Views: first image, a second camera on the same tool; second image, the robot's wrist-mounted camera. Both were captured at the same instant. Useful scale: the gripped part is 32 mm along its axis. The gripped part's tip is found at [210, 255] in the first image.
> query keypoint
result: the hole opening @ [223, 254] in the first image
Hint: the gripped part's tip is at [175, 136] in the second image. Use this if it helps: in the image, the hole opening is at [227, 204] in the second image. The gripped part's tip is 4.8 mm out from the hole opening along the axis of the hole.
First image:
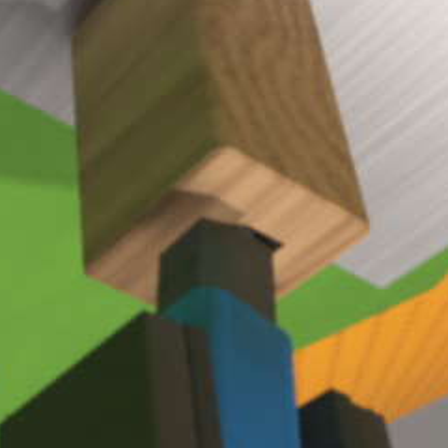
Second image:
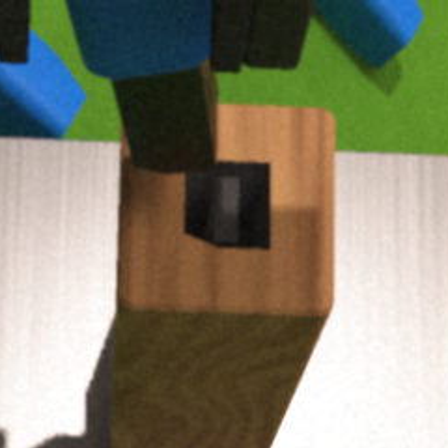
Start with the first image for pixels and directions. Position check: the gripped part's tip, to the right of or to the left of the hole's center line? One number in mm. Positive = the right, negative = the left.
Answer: -1

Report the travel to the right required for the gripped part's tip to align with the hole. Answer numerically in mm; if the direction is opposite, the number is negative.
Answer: 1

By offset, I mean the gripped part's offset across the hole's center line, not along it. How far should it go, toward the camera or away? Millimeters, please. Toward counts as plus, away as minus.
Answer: -6 mm

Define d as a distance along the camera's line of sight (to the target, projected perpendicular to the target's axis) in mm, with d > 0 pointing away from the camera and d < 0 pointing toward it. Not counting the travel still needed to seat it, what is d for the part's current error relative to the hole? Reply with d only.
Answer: -6

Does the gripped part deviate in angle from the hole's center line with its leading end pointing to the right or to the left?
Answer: Right

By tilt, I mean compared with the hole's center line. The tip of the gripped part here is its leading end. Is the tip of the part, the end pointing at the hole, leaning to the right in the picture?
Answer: Yes

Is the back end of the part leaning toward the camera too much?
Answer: Yes

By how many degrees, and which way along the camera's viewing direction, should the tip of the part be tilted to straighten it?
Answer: 13° toward the camera
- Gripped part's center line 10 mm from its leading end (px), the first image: [209, 327]
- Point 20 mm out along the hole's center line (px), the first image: [250, 428]
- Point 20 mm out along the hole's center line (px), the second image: [262, 33]
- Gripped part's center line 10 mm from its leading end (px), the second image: [156, 40]
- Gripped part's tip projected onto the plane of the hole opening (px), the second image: [171, 172]
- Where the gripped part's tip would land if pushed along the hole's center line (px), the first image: [204, 216]
